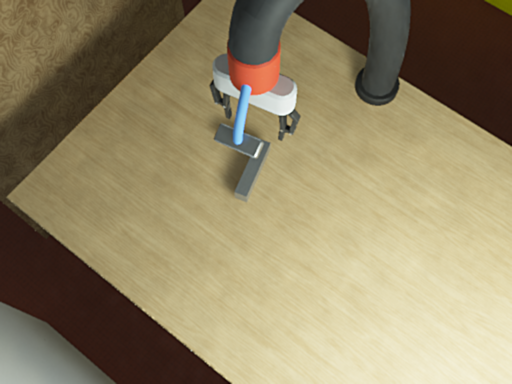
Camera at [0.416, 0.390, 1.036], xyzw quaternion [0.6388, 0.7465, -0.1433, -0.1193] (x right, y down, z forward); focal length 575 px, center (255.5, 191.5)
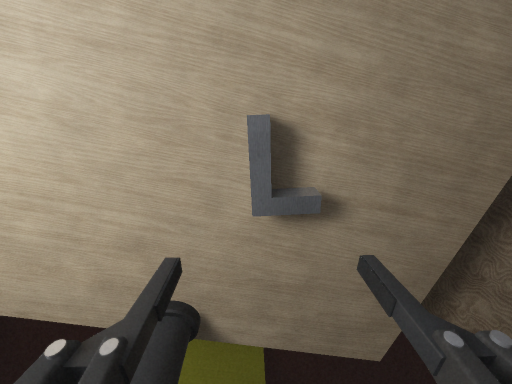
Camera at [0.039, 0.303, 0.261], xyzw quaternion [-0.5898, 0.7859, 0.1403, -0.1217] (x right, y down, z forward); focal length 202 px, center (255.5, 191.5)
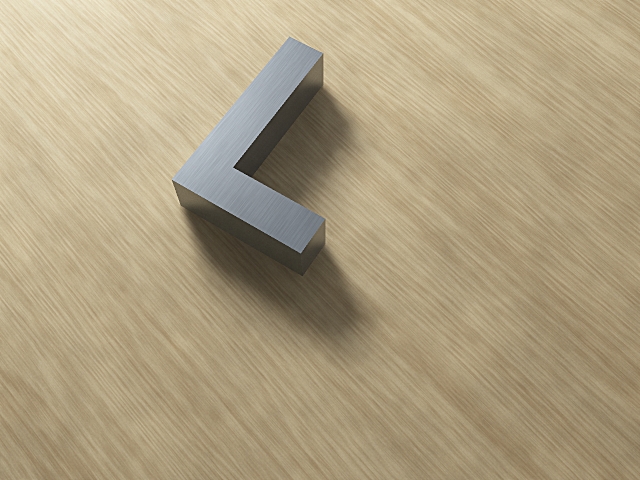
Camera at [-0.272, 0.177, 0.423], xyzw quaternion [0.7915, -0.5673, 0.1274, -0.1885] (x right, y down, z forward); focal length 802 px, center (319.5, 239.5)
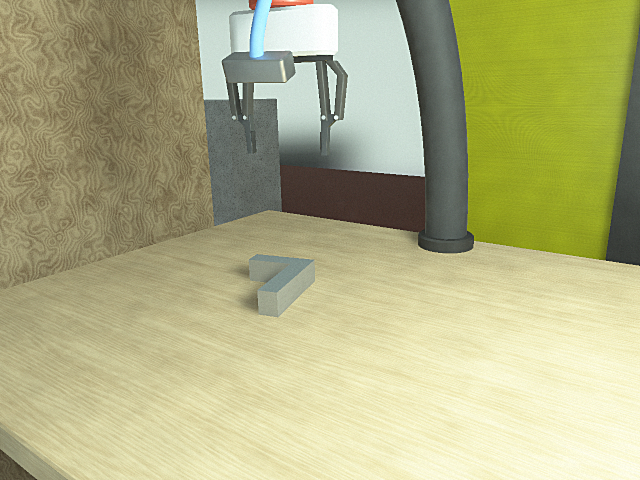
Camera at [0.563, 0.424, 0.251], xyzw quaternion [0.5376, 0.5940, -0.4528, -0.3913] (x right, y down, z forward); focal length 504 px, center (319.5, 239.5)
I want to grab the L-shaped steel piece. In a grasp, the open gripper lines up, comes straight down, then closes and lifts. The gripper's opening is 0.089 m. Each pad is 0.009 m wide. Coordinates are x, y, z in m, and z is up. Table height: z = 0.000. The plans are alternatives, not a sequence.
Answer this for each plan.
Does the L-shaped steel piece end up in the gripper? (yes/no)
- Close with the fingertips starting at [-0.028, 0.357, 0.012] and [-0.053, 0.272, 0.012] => yes
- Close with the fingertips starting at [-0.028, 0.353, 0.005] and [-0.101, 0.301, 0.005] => no
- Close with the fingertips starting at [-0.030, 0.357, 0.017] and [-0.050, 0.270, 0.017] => yes
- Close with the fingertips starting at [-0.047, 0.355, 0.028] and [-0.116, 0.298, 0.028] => no
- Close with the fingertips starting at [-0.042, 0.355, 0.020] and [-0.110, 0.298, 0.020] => no
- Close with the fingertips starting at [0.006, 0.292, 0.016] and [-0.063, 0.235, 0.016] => no
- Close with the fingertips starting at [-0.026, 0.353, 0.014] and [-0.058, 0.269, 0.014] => yes
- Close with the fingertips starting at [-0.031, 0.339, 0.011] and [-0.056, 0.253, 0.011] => yes
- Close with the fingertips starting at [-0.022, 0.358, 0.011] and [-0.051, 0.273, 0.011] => yes
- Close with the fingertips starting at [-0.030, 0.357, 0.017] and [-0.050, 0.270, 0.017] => yes
